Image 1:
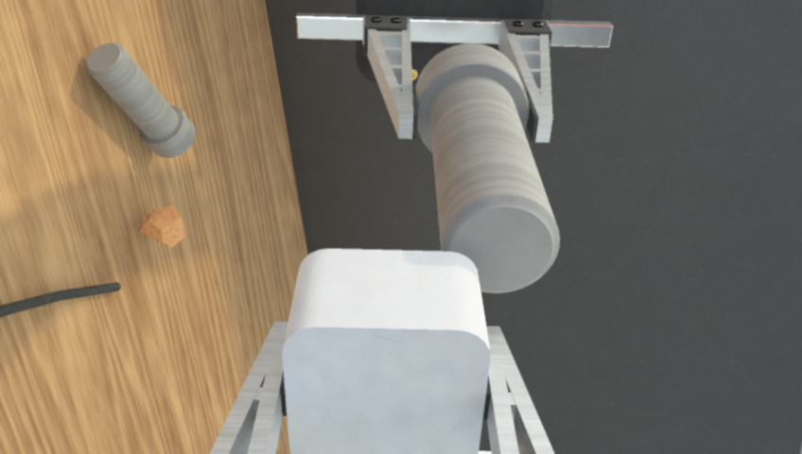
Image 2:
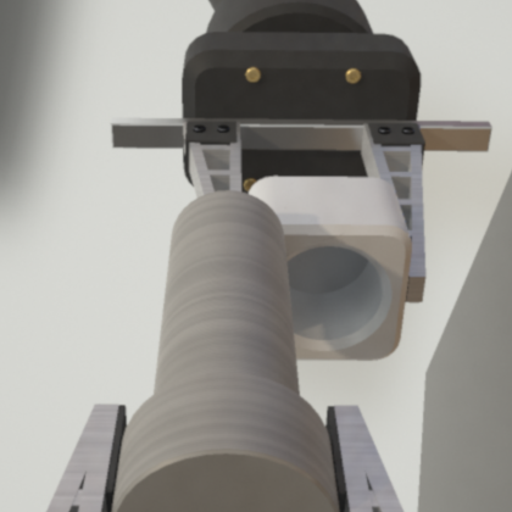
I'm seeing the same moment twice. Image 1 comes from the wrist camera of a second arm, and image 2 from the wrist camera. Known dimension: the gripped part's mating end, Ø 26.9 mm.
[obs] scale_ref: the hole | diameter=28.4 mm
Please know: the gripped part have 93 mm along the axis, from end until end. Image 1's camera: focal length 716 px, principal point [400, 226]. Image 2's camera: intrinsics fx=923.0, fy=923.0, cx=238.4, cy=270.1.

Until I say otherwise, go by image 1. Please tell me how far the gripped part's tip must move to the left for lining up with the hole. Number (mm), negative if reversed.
27
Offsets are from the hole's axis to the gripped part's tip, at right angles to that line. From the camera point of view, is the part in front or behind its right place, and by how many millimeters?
In front, 15 mm
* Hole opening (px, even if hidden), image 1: [388, 317]
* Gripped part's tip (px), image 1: [501, 250]
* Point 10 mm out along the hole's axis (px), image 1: [388, 291]
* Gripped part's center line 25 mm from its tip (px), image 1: [489, 195]
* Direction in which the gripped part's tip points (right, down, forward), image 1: [0.00, 0.53, -0.85]
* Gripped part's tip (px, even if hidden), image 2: [227, 237]
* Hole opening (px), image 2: [327, 299]
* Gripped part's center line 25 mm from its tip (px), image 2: [227, 294]
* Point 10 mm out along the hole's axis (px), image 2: [330, 321]
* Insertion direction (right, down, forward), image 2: [-0.01, -0.52, 0.85]
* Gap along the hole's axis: 1 mm
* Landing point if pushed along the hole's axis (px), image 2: [227, 233]
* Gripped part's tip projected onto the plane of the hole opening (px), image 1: [502, 254]
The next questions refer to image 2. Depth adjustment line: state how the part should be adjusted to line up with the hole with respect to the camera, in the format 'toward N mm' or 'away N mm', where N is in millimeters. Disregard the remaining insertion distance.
away 21 mm
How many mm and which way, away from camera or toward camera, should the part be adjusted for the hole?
21 mm away from the camera.
